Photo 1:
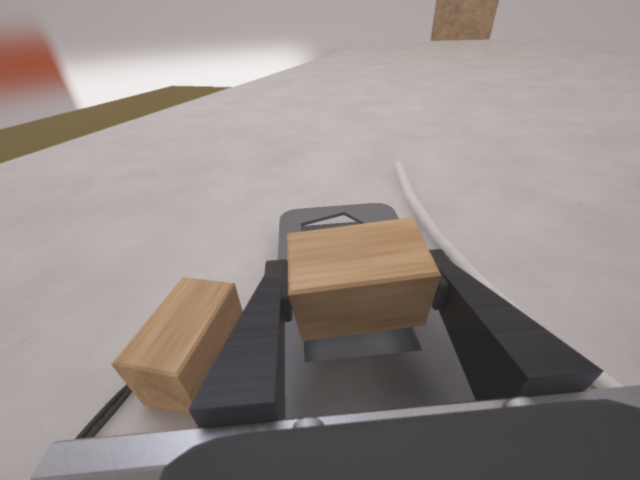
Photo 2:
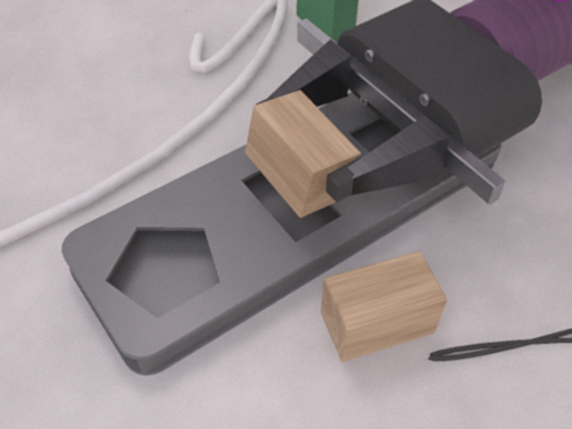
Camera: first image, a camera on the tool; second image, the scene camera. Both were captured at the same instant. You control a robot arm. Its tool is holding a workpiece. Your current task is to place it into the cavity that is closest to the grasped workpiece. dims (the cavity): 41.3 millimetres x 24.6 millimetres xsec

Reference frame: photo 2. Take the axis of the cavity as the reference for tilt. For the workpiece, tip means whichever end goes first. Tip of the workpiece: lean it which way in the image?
Right

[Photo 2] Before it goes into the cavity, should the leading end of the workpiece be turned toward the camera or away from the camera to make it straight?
away

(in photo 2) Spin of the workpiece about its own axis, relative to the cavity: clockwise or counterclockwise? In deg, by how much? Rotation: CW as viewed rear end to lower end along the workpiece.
0 degrees
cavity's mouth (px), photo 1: [357, 327]
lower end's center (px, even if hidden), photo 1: [357, 303]
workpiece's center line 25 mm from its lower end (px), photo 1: [356, 256]
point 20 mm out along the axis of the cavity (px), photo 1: [359, 289]
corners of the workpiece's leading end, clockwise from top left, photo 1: [301, 285], [402, 272], [421, 324], [304, 339]
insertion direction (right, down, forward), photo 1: [0.04, 0.81, 0.59]
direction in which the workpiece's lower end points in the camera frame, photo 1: [0.09, 0.70, 0.71]
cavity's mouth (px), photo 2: [290, 197]
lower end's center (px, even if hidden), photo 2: [294, 176]
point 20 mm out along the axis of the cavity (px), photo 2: [291, 166]
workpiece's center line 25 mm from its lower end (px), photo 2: [305, 132]
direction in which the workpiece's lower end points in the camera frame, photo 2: [-0.17, 0.64, 0.75]
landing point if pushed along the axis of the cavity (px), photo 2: [293, 197]
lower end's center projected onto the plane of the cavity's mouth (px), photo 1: [355, 329]

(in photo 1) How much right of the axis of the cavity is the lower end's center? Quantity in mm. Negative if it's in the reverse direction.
-0.6

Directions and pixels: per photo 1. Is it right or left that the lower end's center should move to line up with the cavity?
right

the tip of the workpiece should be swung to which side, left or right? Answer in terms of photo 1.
left

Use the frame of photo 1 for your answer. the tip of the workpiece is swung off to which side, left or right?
right
